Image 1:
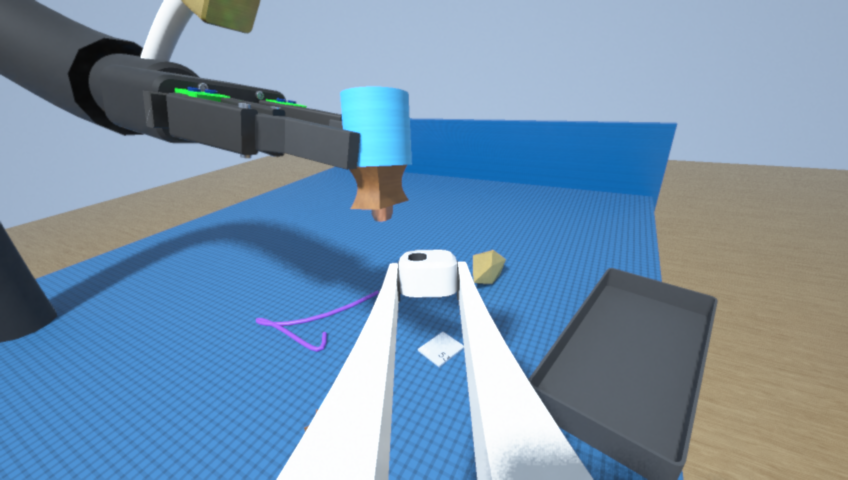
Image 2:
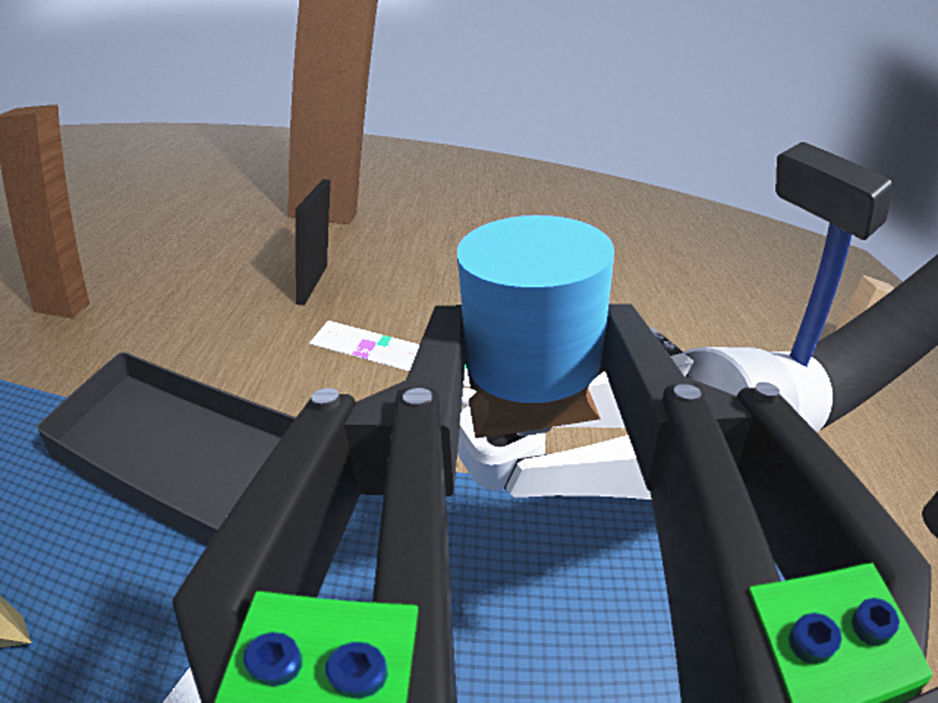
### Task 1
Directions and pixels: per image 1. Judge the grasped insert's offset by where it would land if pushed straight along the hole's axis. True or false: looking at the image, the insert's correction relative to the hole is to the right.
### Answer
True

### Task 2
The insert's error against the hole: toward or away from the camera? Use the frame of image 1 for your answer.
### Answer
Away
